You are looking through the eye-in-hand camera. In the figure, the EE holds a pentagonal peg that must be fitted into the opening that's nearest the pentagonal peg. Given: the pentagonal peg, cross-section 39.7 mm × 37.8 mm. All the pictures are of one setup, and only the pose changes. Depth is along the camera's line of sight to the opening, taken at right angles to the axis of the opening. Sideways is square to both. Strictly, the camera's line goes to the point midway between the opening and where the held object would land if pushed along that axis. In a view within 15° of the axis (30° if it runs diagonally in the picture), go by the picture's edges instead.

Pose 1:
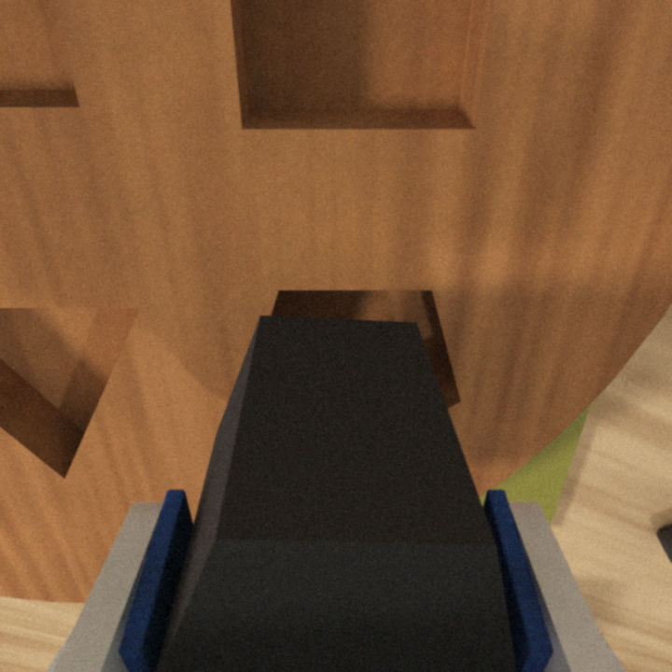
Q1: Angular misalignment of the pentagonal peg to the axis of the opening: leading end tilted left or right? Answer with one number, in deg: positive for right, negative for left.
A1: -2

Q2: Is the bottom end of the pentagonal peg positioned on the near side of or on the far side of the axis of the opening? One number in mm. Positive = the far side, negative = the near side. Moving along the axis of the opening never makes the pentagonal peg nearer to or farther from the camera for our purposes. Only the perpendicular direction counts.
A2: 2

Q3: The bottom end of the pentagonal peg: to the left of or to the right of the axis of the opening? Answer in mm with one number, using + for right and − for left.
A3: -4

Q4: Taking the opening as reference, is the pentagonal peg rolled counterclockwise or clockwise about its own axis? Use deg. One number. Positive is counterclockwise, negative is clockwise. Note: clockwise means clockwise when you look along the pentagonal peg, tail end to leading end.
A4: -4
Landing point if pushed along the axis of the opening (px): (332, 384)
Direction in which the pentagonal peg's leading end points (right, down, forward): [-0.03, -0.47, 0.88]

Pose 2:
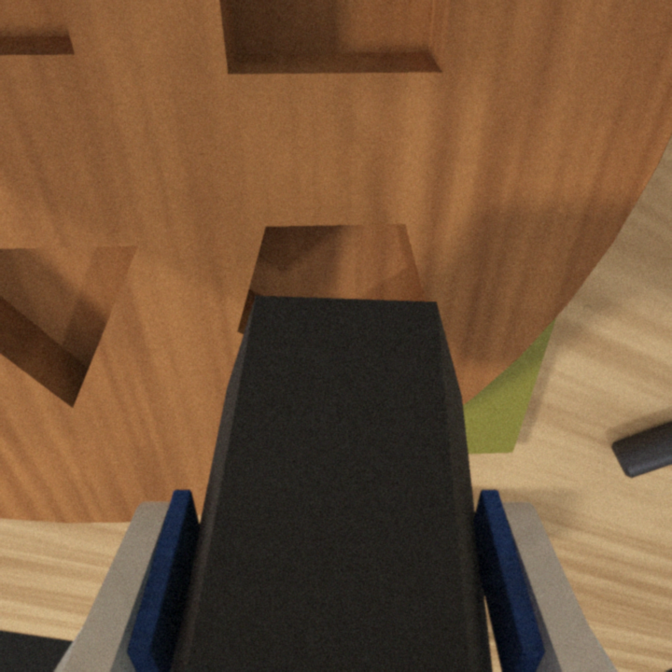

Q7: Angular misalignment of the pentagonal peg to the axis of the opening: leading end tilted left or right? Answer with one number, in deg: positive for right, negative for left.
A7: 6

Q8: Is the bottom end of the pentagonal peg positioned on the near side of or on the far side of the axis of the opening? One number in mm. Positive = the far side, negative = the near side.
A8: -4

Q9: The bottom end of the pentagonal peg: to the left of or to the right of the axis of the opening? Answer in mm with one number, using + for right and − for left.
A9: 1

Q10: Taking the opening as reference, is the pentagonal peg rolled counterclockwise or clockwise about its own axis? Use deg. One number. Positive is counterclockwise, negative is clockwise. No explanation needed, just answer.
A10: 0
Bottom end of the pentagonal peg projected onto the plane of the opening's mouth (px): (337, 288)
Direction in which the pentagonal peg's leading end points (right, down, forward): [0.05, -0.78, 0.62]

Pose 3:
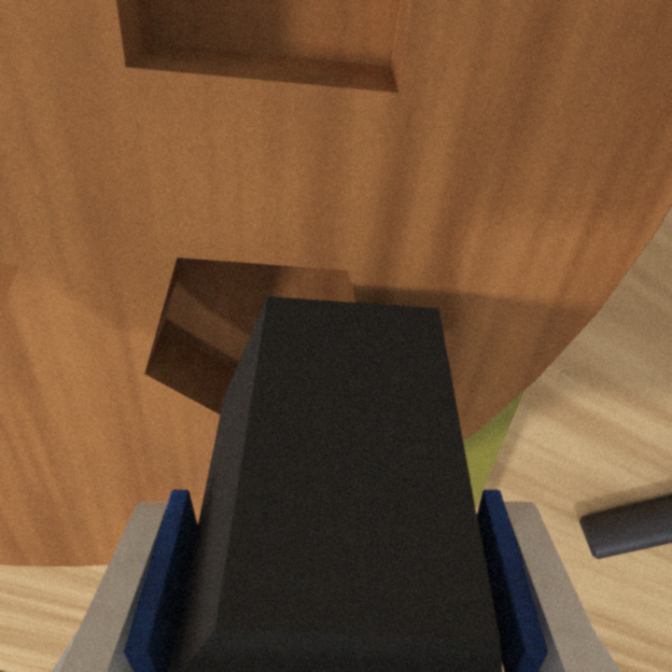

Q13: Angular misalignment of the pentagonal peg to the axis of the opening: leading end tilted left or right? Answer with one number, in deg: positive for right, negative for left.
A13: 0

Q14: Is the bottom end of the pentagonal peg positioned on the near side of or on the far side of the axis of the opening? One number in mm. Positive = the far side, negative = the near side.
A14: 2

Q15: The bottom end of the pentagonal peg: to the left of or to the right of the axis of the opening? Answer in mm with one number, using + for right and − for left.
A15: 13

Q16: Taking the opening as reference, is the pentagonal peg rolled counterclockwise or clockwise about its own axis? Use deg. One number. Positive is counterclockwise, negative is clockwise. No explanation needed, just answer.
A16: 0
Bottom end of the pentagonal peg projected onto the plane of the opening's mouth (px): (343, 368)
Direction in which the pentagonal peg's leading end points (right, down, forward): [0.01, -0.70, 0.72]

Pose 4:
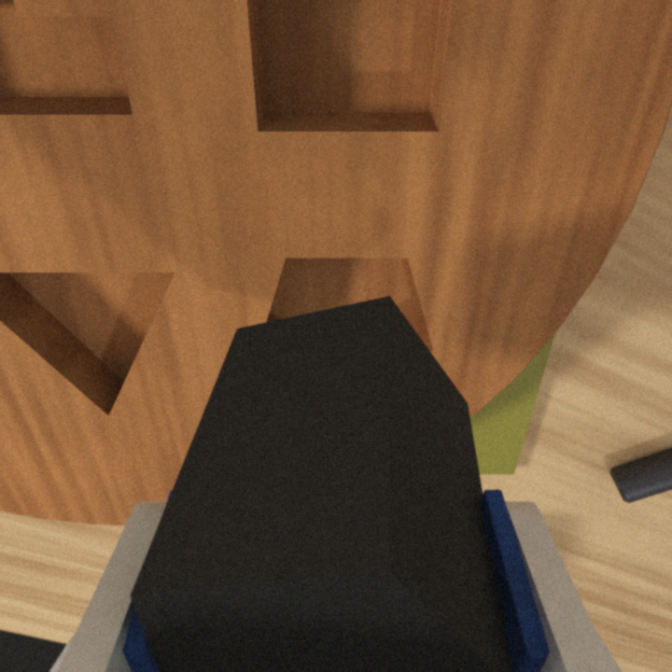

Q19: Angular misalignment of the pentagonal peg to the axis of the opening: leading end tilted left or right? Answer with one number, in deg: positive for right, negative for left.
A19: 5

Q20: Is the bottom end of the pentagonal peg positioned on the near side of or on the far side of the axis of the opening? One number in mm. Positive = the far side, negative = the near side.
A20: -7

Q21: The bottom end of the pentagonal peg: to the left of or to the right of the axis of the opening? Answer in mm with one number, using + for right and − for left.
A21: -1

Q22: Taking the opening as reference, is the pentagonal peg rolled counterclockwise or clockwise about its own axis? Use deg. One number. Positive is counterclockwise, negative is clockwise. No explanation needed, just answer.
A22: 17
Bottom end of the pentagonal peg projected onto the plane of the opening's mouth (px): (341, 298)
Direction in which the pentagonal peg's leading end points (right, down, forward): [0.08, -0.58, 0.81]

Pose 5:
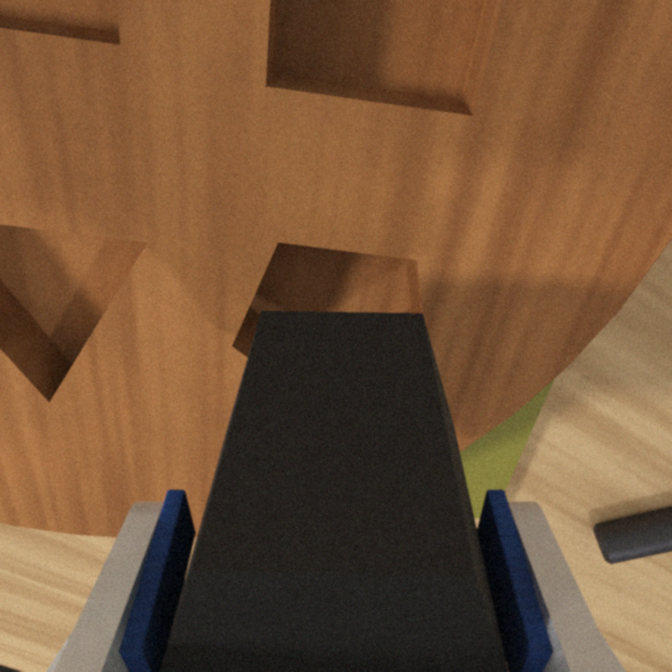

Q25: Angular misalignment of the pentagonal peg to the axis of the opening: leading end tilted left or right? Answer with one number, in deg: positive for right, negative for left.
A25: 0

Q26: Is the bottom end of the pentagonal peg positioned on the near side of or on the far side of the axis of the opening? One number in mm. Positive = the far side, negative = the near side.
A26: 2

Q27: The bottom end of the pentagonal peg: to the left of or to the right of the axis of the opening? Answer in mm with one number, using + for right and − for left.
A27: 1

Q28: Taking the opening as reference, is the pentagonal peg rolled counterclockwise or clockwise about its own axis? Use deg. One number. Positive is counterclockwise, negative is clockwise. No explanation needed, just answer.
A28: 7
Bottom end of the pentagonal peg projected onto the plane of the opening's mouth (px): (343, 340)
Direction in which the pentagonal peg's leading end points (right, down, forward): [0.03, -0.55, 0.83]

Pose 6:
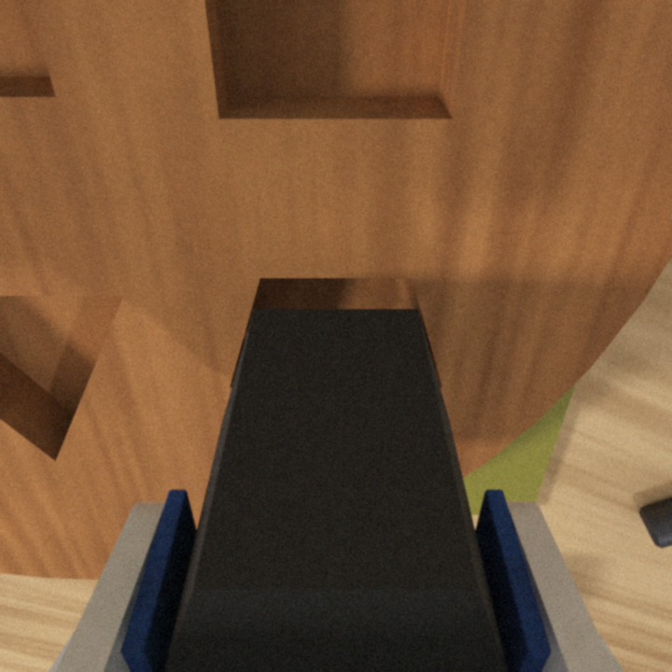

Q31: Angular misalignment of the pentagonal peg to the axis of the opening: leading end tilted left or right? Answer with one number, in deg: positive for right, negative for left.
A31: 0

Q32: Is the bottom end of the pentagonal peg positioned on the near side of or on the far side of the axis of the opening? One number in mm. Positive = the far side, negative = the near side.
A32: 0

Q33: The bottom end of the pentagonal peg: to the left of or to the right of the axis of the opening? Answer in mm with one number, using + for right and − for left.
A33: 0

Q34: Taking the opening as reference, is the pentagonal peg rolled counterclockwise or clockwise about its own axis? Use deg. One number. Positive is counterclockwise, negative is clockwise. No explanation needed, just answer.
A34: 0
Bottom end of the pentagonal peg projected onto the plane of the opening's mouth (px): (336, 360)
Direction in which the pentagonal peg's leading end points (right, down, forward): [0.00, -0.59, 0.81]

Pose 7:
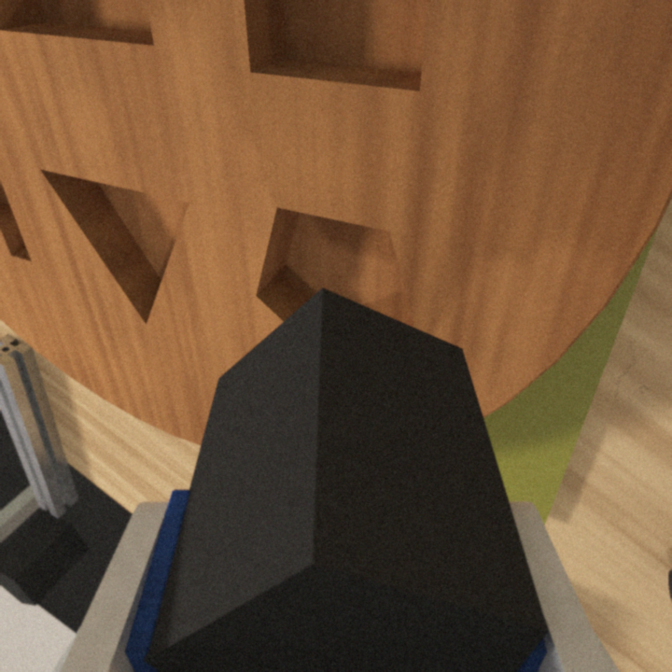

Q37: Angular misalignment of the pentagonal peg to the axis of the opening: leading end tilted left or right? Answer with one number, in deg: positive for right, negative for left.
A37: -22

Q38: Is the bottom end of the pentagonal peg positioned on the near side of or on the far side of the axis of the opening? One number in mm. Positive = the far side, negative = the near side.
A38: -8

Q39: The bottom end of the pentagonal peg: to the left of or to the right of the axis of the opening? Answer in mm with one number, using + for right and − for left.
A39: 14

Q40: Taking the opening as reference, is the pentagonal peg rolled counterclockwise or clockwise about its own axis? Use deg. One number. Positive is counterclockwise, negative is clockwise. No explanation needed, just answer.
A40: -27
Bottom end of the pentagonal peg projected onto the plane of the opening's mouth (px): (402, 310)
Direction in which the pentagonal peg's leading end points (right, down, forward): [0.00, -0.59, 0.81]

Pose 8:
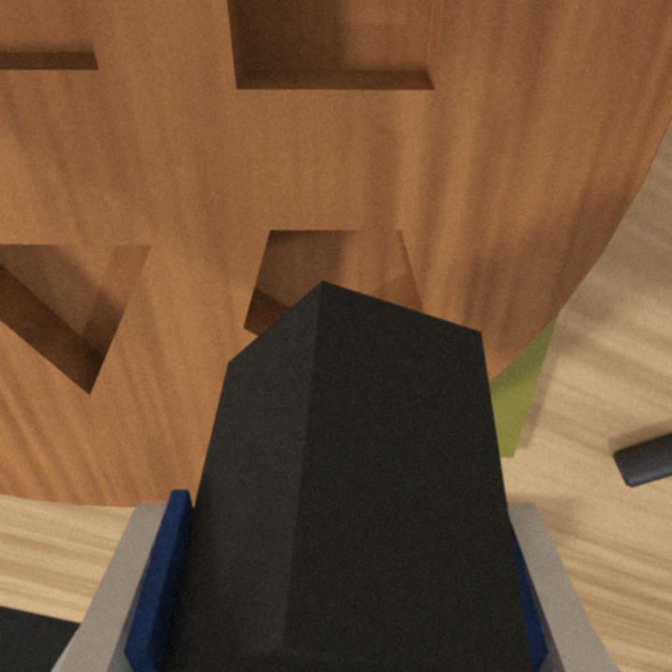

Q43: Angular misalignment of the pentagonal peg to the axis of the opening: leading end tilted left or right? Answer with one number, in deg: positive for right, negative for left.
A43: 3

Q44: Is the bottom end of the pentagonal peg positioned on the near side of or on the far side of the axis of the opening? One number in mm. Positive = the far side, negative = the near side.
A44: -6

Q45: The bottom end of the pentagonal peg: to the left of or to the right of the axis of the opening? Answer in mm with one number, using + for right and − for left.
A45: 4

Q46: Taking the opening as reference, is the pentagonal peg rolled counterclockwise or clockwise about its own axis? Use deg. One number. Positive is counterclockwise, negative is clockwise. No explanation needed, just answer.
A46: -22
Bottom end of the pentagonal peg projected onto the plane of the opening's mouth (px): (354, 279)
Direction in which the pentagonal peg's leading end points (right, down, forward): [0.06, -0.76, 0.65]
